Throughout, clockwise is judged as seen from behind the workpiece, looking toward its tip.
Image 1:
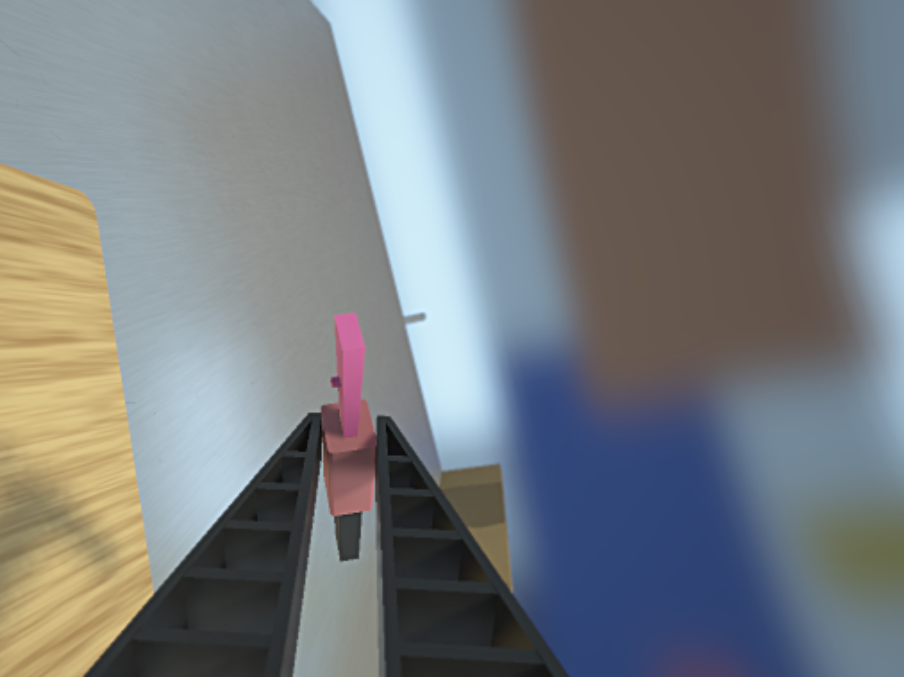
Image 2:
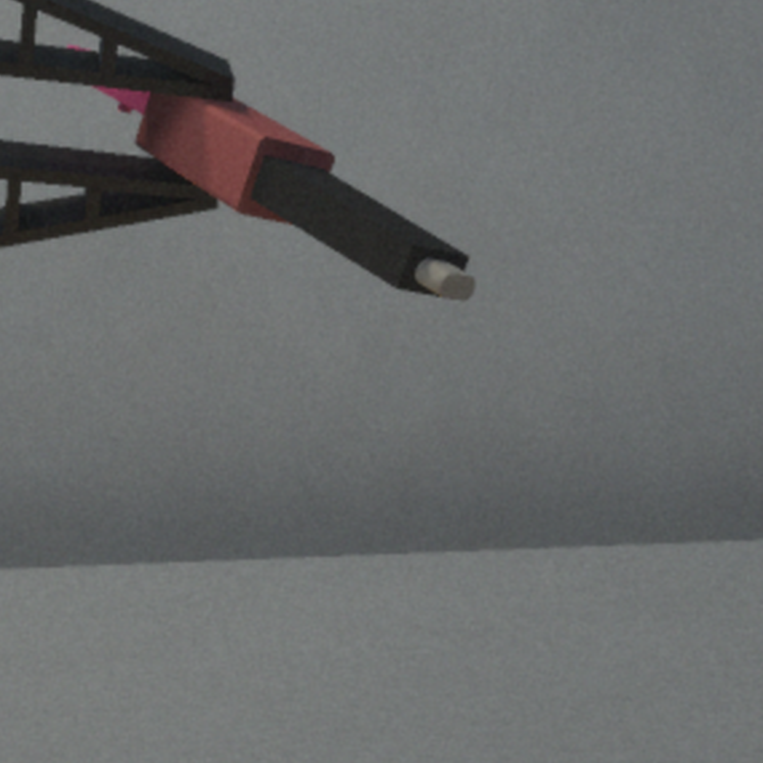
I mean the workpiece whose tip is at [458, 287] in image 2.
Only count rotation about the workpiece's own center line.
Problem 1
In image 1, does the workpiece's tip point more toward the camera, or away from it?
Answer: Away
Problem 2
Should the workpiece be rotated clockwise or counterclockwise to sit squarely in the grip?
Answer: Clockwise
